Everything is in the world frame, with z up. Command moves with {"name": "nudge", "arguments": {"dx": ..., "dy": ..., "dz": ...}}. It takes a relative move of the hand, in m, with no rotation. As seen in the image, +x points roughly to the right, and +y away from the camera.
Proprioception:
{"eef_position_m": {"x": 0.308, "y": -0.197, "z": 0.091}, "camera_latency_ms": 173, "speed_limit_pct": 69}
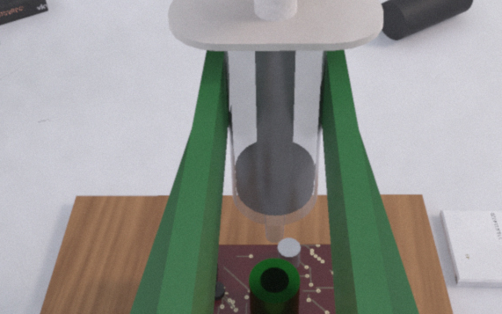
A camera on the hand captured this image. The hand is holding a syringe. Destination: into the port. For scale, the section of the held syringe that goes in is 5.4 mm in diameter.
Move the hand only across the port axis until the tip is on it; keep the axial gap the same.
{"name": "nudge", "arguments": {"dx": -0.001, "dy": -0.007, "dz": 0.000}}
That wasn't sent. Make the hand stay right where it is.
{"name": "nudge", "arguments": {"dx": 0.000, "dy": 0.000, "dz": 0.000}}
